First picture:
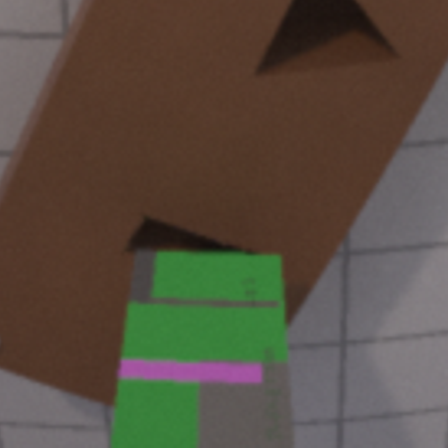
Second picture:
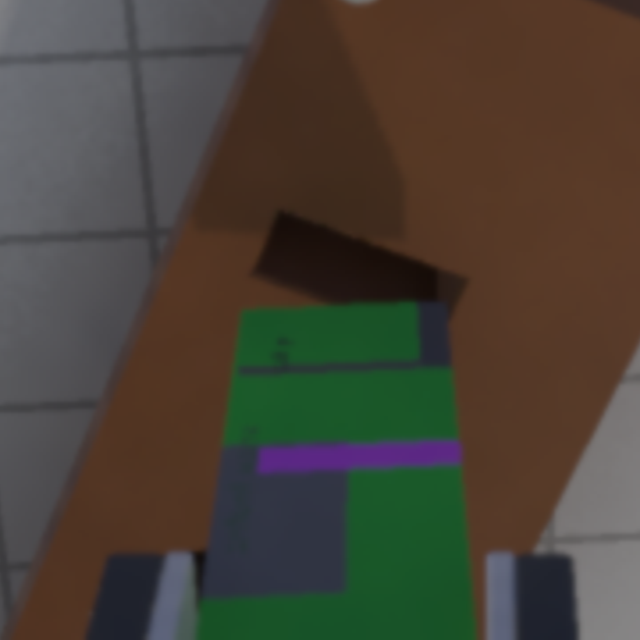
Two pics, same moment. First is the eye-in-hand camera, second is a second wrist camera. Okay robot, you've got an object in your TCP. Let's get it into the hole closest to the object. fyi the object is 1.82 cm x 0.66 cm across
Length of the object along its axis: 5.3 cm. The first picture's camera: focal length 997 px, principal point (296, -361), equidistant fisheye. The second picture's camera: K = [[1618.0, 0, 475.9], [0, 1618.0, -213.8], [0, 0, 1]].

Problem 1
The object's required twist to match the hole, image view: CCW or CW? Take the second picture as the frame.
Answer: CW

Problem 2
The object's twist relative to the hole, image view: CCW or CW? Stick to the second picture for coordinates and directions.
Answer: CCW

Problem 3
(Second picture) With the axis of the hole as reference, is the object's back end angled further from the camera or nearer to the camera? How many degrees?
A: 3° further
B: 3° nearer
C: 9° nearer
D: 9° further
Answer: B

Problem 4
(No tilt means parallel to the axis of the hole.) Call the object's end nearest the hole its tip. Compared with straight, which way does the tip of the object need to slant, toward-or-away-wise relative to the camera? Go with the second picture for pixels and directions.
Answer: Toward the camera

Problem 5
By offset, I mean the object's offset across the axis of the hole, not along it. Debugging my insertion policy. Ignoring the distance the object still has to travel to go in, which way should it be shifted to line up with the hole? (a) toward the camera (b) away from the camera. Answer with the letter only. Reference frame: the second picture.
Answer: a

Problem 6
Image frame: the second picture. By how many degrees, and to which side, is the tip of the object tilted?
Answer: 2° to the left

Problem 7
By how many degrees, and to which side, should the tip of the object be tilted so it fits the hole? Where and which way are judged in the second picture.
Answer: 2° to the right
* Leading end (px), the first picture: (207, 271)
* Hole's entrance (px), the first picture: (199, 258)
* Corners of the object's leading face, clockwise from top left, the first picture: (135, 250), (280, 254), (278, 291), (137, 286)
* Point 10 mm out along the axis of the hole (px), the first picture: (200, 303)
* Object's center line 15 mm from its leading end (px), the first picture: (205, 350)
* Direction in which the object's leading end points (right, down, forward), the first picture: [-0.06, -0.08, 1.00]
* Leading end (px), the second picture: (345, 338)
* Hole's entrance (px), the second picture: (358, 276)
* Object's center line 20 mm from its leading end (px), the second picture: (341, 479)
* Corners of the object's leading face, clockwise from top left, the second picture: (241, 308), (446, 301), (446, 367), (244, 375)
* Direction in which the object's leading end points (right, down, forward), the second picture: [-0.07, -0.21, 0.97]
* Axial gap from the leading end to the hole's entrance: 6.2 mm
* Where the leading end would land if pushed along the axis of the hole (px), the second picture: (348, 298)
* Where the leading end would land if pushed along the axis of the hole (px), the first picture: (206, 244)

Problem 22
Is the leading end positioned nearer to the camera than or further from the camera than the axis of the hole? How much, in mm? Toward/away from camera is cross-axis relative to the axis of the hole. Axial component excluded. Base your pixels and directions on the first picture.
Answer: Nearer, 2.4 mm

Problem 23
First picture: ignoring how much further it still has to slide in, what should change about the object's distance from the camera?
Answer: make it farther

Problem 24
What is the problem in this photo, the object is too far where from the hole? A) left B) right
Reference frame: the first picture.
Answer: B
